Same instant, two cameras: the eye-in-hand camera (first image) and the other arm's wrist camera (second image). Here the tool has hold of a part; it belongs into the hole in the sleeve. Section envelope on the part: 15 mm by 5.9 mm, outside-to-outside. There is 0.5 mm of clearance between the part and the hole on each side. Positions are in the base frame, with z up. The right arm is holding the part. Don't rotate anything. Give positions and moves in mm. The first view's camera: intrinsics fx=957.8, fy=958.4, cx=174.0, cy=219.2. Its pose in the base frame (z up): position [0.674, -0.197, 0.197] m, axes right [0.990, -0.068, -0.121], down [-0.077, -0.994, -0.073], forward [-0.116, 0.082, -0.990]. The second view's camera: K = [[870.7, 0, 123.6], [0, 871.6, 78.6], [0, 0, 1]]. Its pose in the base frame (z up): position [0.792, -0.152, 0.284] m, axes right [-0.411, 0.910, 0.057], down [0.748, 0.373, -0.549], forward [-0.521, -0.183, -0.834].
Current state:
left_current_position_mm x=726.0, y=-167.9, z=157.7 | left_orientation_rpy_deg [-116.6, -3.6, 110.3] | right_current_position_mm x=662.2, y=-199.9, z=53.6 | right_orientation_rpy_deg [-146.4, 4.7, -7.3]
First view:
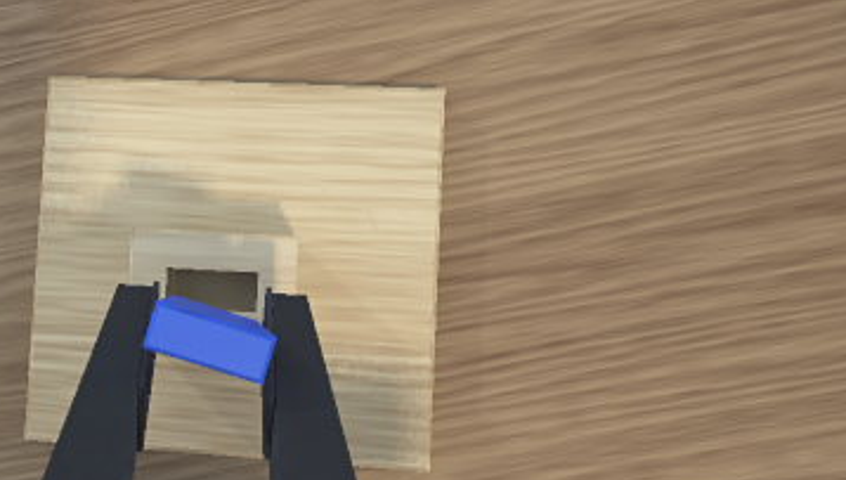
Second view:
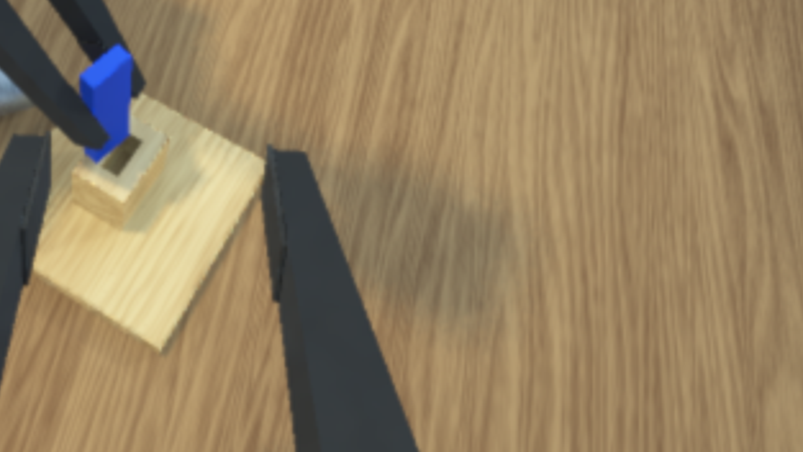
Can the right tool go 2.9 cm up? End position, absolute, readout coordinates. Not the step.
x=662.2, y=-199.9, z=82.6
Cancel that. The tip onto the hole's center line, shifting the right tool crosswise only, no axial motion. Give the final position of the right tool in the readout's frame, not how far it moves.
x=662.7, y=-194.0, z=53.6
